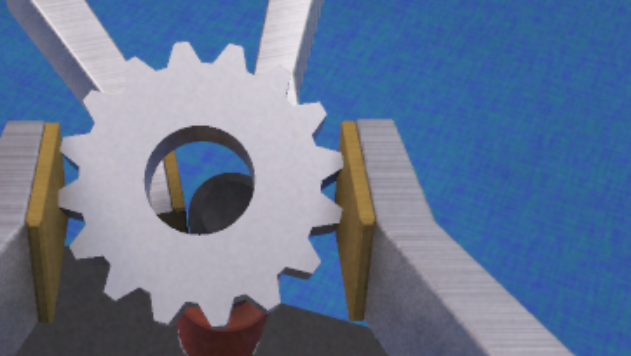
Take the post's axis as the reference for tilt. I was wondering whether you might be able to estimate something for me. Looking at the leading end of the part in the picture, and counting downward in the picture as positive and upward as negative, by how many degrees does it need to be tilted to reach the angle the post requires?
+5°
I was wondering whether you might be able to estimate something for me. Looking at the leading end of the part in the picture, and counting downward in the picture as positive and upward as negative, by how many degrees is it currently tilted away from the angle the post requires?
-5°
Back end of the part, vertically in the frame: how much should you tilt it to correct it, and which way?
5°, up
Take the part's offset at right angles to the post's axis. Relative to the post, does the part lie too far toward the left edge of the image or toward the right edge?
It lies too far toward the left edge.
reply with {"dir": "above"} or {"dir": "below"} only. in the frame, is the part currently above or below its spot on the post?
{"dir": "above"}
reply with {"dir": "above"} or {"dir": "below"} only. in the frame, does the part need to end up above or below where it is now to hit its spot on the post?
{"dir": "below"}
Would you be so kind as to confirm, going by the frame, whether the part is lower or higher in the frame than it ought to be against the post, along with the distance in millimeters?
Higher, 1.7 mm
